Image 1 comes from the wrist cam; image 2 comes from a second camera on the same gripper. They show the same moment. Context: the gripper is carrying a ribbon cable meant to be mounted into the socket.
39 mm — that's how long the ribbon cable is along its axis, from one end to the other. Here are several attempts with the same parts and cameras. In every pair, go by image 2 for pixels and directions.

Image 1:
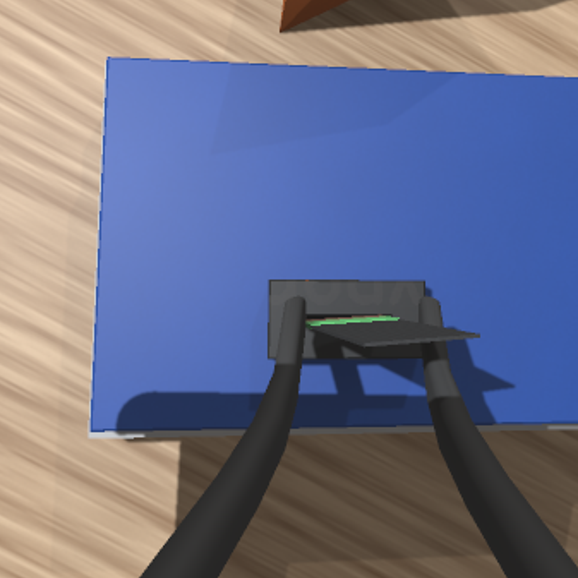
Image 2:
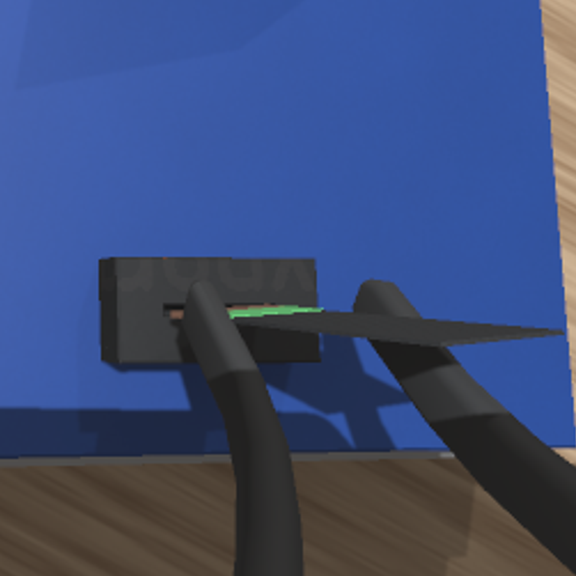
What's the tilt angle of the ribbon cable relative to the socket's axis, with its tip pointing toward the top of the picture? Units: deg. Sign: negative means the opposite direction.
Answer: 3
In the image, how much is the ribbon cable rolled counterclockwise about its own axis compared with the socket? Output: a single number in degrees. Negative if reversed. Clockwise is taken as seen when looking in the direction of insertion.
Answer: 3
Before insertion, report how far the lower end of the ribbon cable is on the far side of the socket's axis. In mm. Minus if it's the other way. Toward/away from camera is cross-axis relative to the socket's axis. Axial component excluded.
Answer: -1.7
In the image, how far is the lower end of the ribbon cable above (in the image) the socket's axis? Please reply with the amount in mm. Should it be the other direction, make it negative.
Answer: -0.1
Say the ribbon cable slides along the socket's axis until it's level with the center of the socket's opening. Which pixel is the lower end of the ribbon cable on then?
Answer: x=208, y=310

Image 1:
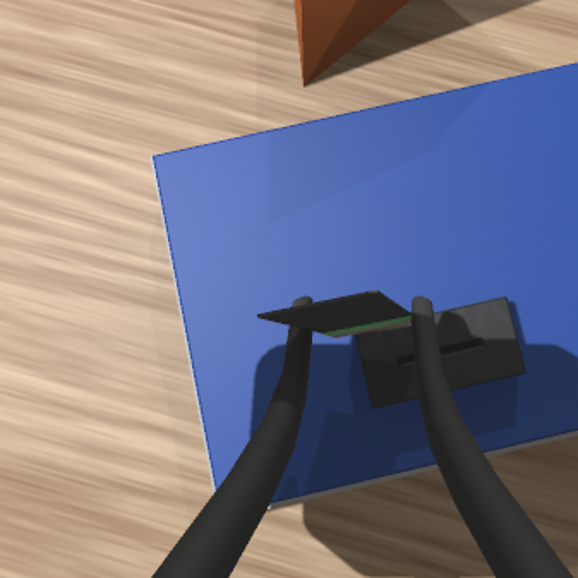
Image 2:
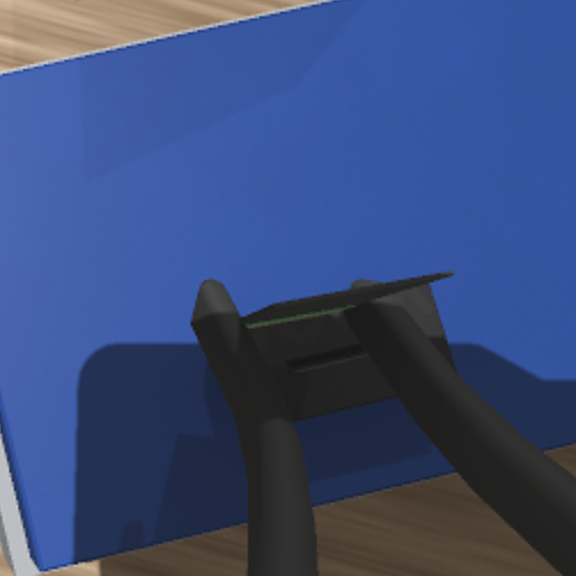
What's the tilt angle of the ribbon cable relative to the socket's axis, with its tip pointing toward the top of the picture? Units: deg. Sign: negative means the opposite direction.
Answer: -4
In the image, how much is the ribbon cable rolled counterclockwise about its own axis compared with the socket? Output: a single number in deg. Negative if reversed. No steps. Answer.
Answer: -3
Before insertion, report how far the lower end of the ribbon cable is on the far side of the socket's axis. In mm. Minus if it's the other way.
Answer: -12.0
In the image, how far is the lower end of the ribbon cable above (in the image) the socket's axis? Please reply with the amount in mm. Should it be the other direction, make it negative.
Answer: 4.2
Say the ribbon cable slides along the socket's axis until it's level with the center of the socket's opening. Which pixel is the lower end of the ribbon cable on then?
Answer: x=257, y=322

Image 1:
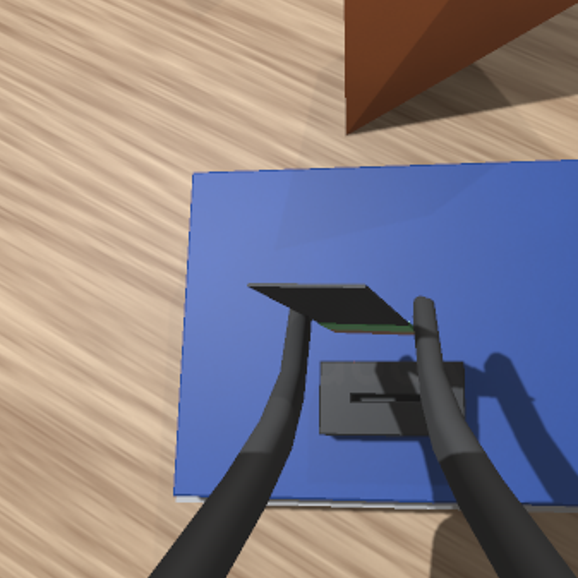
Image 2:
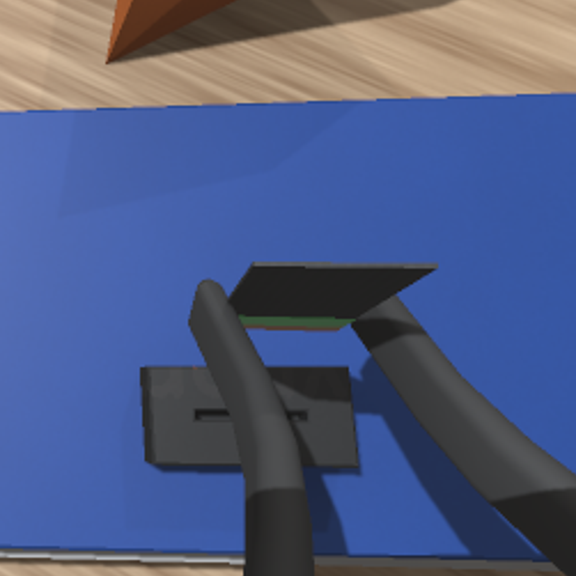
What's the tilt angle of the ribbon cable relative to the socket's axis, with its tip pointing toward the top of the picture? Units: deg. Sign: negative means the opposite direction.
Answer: -5
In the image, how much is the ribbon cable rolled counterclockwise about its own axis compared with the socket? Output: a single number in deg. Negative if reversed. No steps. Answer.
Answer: -3
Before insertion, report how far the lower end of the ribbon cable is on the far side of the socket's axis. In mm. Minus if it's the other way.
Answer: -0.5
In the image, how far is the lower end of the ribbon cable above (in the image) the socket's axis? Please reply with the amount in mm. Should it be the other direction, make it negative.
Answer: 12.2
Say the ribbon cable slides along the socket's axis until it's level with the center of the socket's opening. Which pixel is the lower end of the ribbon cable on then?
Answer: x=236, y=335

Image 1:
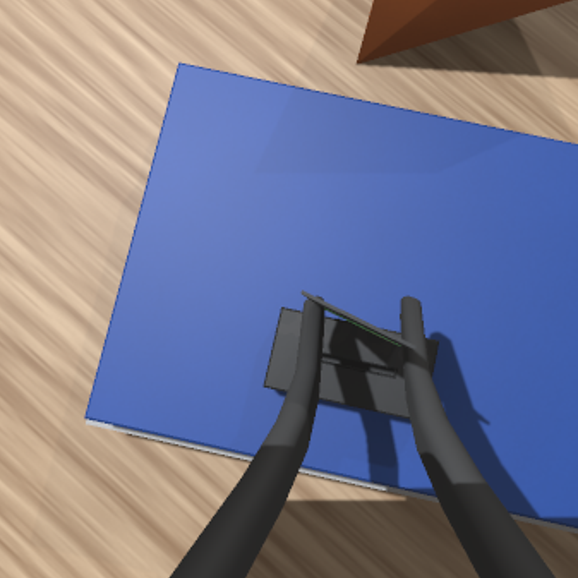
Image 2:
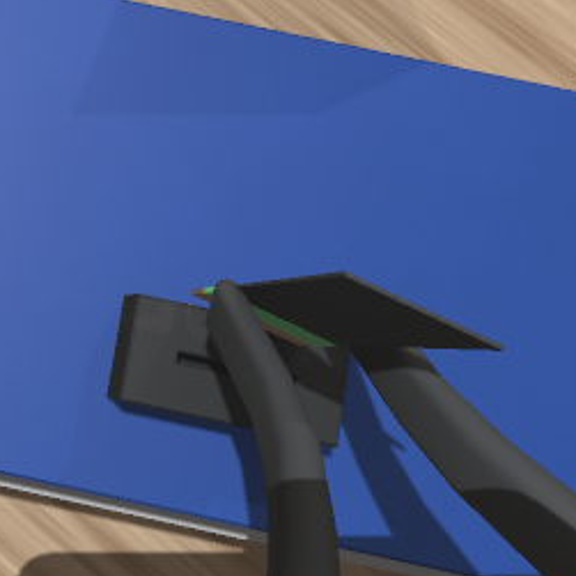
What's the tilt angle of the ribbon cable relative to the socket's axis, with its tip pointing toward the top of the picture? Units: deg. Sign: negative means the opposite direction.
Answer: 0
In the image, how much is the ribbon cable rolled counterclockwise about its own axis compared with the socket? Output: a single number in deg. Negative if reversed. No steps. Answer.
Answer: -14
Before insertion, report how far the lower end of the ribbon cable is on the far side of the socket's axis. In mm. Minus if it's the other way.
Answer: 1.1
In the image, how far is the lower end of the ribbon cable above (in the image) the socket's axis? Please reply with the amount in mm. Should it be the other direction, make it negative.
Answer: 7.2
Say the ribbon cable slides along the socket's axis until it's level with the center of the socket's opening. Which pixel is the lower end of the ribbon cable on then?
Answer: x=245, y=317

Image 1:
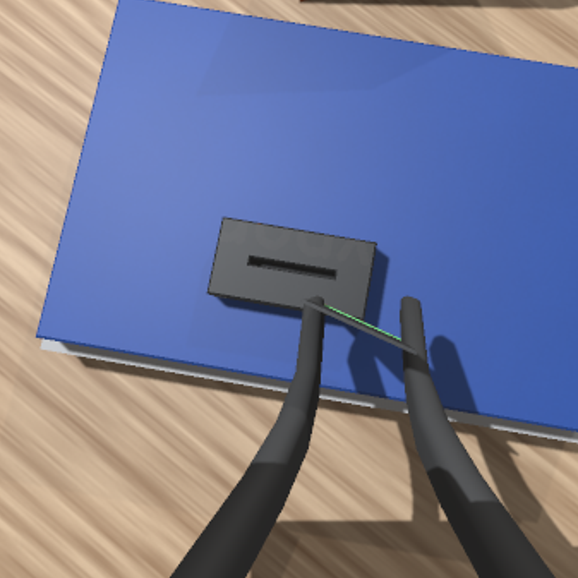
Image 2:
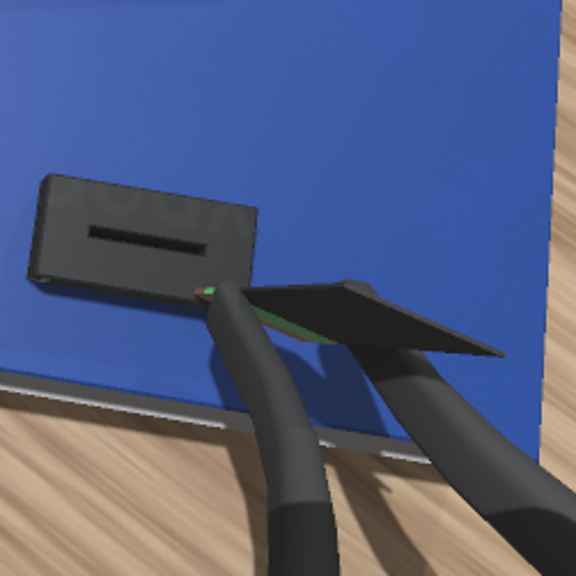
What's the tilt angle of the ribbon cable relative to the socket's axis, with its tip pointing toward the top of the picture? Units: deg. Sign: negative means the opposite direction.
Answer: 2
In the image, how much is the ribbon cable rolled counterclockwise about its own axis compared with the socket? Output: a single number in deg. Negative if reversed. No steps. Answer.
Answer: -15
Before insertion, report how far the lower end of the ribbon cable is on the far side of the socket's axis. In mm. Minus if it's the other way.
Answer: 10.5
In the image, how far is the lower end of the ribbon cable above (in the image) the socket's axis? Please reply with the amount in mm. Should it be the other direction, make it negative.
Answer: -12.7
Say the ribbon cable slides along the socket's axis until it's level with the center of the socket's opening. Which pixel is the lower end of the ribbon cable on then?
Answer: x=245, y=315

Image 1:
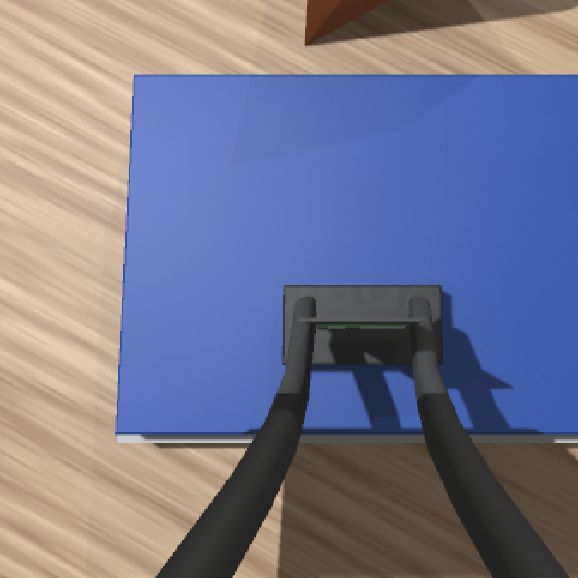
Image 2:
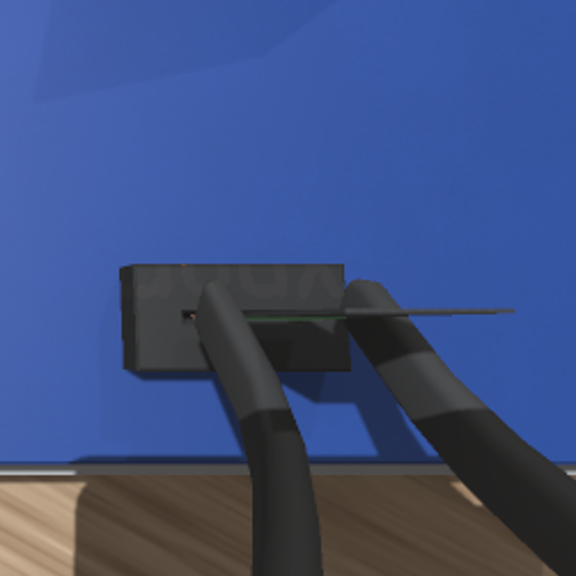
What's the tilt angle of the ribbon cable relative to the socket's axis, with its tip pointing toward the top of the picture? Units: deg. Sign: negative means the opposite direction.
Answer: 0
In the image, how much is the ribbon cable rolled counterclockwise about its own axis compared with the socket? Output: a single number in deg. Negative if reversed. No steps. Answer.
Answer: 0
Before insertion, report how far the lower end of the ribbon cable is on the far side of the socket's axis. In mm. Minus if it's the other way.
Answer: 0.0
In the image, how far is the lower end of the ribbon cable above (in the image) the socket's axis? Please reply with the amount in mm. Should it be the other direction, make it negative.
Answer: 0.0
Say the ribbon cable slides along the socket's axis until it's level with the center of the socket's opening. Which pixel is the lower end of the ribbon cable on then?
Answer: x=242, y=317
